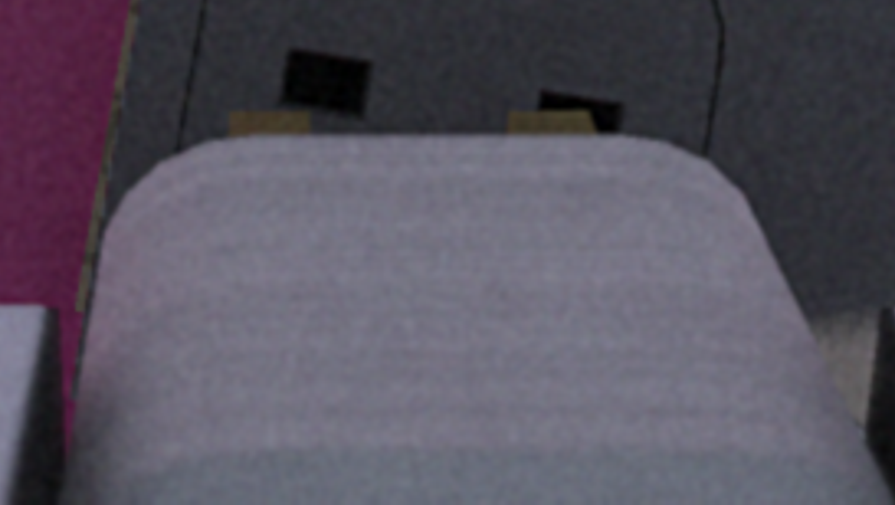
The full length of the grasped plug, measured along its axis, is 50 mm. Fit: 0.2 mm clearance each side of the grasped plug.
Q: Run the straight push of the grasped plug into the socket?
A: Not yet. Tilt the grasped plug's rear end 3.3 deg right and 17.7 deg up in the image, pivoting on its tip. Turn it 10.7 deg clockwise, as seen from its rear end. Move the grasped plug 5.1 mm right. Then slide it straight in.

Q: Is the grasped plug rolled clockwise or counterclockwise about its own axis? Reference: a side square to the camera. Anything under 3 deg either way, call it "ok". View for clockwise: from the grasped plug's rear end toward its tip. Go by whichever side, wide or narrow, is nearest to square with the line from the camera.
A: Clockwise
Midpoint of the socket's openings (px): [452, 105]
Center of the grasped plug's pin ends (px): [407, 130]
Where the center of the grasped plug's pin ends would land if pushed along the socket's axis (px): [393, 105]
